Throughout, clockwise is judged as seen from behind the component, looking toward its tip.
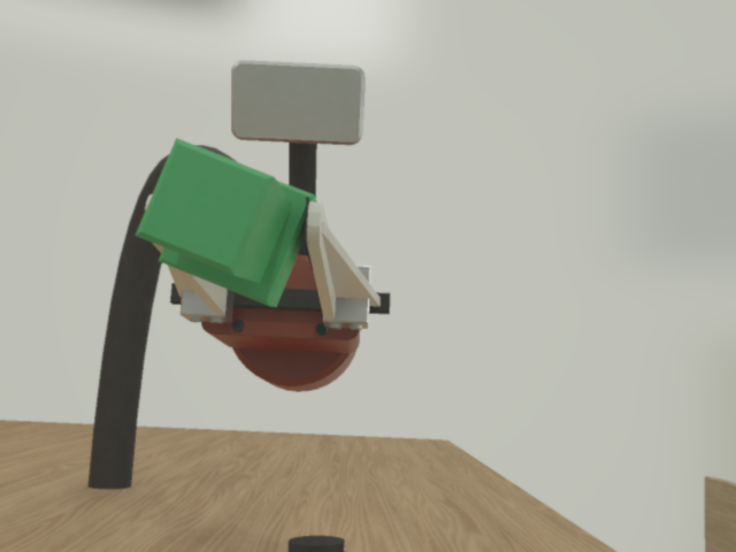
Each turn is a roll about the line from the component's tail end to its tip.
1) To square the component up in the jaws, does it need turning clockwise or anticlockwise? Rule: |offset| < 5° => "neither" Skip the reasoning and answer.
Clockwise
